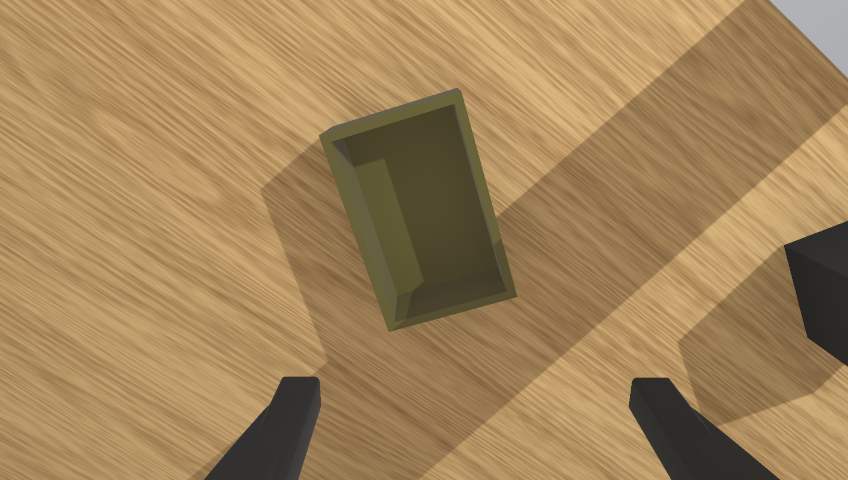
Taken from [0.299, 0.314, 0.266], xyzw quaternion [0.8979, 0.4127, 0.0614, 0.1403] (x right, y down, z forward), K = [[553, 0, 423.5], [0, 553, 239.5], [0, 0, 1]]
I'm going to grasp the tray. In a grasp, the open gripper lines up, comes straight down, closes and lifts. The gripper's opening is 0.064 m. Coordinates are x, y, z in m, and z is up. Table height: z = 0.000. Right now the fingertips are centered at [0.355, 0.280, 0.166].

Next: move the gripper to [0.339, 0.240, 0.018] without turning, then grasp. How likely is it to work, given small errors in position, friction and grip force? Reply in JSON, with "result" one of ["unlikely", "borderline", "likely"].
{"result": "likely"}
